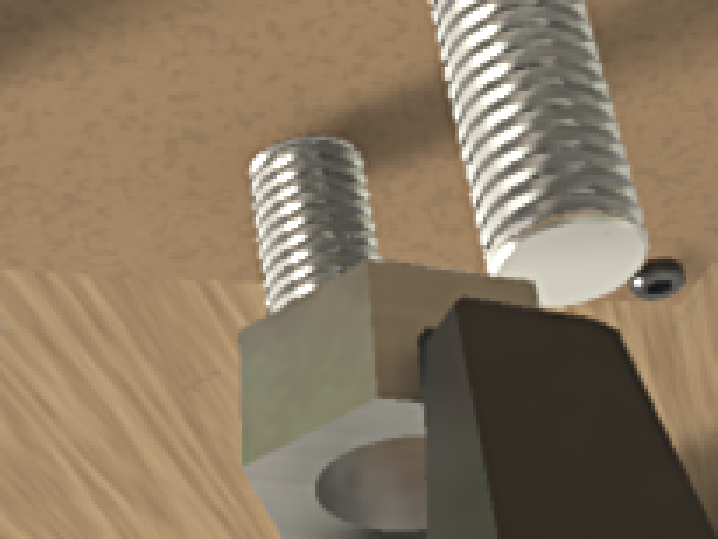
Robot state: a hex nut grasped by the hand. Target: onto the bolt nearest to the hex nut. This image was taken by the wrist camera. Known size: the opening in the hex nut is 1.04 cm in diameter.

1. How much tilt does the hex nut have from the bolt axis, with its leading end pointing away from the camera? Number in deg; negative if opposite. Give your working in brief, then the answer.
Leading end at (402, 346)
10 mm back along its center line: (415, 510)
If it were straight, that would be at (432, 511)
The difference has a component of 3.4 px closer to the camera
At about 8.4 px/mm, that's 3.4 / 8.4 = 0.4 mm
Its rear end leans asin(0.4 / 10) = 2° that way, so its leading end points farther from the camera
Answer: 2
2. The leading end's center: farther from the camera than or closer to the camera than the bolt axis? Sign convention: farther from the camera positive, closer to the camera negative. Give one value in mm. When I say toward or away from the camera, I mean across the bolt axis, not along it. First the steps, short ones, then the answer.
Leading end at (402, 346), bolt at (570, 265)
Gap along the axis ≈ 6.7 mm
Pushed straight on, it lands at (384, 245)
Its miss has a component of 57.9 px closer to the camera
Scale that way ≈ 9.2 px/mm
Offset = 57.9 / 9.2 = 6.3 mm
Answer: -6.3
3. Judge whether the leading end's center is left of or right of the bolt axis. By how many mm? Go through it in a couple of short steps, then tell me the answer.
Leading end at (402, 346), bolt at (570, 265)
Gap along the axis ≈ 6.7 mm
Pushed straight on, it lands at (384, 245)
Its miss has a component of 177.9 px left
Scale that way ≈ 17.23 px/mm
Offset = 177.9 / 17.23 = 10.3 mm
Answer: 10.3 mm left
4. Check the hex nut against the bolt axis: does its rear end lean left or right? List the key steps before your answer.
Leading end at (402, 346)
10 mm back along its center line: (415, 510)
If it were straight, that would be at (432, 511)
The difference has a component of 15.5 px left
At about 19.28 px/mm, that's 15.5 / 19.28 = 0.8 mm
Its rear end leans asin(0.8 / 10) = 5° that way, so its leading end points right
Answer: left
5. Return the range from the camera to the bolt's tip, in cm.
11.5 cm
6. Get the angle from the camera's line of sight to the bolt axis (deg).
59
